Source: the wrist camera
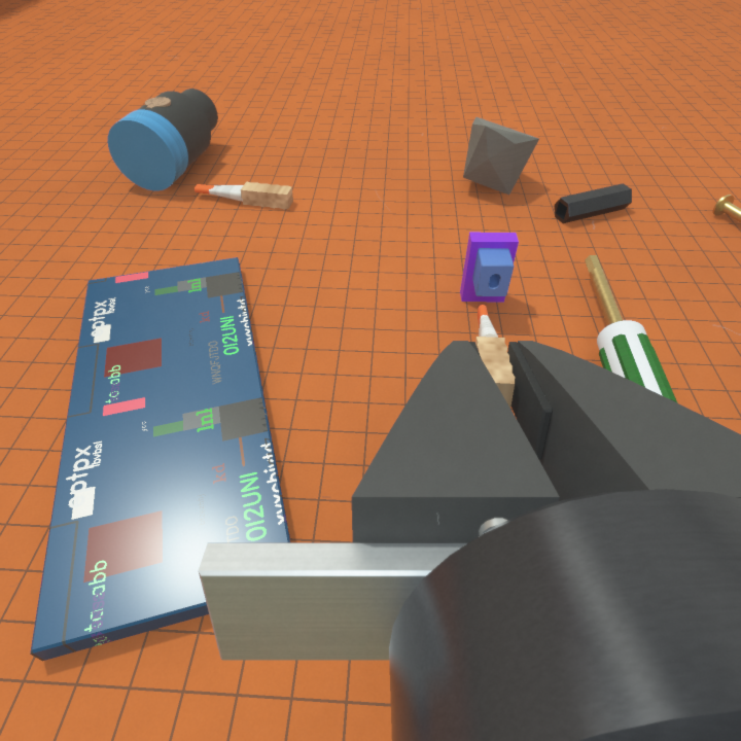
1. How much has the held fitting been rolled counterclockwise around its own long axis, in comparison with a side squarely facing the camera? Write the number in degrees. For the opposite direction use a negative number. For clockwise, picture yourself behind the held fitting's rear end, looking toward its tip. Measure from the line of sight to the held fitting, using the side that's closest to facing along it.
-15
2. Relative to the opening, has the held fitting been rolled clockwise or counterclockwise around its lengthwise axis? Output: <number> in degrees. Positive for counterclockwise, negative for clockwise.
1
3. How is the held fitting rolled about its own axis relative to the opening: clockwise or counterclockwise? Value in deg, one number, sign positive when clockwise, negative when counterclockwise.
-1
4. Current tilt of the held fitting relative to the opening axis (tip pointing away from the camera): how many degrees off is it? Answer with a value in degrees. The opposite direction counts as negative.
16
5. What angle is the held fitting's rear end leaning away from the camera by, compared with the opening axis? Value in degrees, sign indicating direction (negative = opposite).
-16
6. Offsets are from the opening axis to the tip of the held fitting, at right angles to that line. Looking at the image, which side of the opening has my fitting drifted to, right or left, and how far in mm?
Left, 6.7 mm
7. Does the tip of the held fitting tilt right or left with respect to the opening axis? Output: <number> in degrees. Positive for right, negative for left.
0
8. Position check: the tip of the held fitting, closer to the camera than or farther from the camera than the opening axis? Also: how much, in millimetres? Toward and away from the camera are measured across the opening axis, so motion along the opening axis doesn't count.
3.4 mm closer
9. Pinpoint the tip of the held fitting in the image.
(481, 311)
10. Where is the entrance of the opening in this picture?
(494, 281)
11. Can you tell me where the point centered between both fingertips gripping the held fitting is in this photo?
(488, 363)
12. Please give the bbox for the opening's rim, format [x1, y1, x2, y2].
[488, 274, 500, 288]
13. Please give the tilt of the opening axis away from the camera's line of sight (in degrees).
39
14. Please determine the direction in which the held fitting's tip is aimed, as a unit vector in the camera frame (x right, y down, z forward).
[0.10, -0.53, 0.84]
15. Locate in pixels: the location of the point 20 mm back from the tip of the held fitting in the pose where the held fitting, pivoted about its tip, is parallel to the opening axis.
(489, 352)
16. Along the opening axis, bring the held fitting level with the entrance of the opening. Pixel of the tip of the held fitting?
(475, 279)
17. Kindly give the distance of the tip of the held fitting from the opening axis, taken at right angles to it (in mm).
7.5
